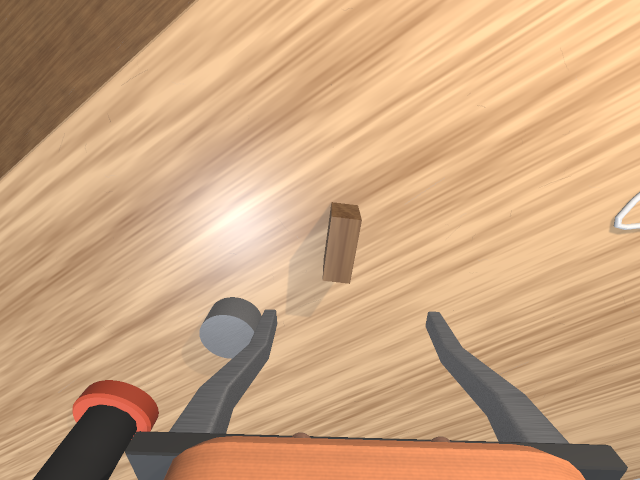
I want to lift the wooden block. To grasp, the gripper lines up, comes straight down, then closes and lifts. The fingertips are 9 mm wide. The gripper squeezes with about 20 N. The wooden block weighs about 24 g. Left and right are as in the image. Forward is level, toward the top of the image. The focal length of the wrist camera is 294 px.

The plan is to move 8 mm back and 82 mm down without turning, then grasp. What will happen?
The fingers miss it, and close on air.

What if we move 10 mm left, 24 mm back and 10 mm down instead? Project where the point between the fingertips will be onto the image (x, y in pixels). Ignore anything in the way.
[329, 340]

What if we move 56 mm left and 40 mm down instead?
[253, 272]

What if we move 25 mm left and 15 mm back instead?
[299, 341]

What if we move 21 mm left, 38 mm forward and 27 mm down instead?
[309, 223]

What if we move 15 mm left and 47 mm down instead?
[321, 267]

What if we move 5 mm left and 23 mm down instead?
[339, 290]

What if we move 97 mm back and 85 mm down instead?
[340, 341]

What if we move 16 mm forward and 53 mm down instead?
[346, 239]
